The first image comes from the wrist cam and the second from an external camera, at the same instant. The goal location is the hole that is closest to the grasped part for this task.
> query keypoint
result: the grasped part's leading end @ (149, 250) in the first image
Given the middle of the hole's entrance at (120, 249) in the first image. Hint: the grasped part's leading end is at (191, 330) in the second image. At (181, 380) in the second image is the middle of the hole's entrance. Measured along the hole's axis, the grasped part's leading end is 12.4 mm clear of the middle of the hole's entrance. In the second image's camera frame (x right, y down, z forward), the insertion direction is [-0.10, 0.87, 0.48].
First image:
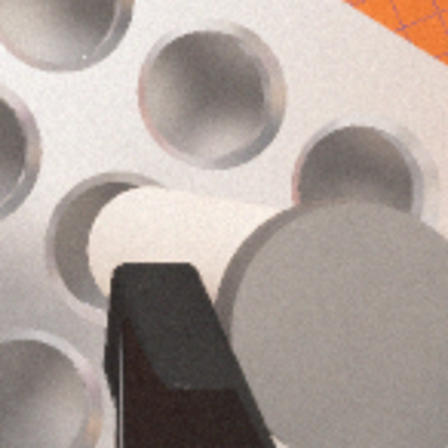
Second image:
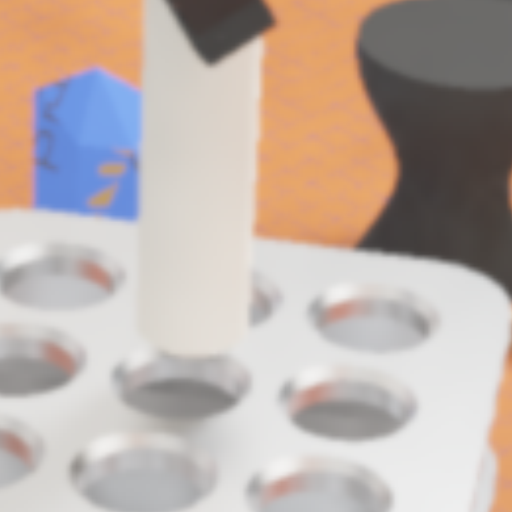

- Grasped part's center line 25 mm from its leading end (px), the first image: (190, 267)
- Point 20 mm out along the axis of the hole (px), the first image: (148, 261)
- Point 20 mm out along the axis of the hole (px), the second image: (184, 290)
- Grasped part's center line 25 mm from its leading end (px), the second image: (196, 214)
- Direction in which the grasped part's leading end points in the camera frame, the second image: [-0.10, 0.88, 0.47]
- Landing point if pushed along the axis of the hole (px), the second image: (189, 385)
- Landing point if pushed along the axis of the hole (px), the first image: (132, 243)
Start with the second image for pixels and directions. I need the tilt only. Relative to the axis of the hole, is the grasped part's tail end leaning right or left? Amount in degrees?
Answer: 0°
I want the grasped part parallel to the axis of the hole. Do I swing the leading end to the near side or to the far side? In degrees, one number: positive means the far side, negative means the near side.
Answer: 0
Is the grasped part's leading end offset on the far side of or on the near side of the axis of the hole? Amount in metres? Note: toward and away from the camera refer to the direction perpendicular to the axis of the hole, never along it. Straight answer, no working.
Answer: 0.0016 m to the near side
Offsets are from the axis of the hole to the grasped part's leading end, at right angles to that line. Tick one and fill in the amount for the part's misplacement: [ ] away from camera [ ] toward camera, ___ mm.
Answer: Toward camera, 1.6 mm
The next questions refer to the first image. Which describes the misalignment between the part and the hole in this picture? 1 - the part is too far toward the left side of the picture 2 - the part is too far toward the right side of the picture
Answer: 2
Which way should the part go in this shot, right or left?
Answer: It should go left.
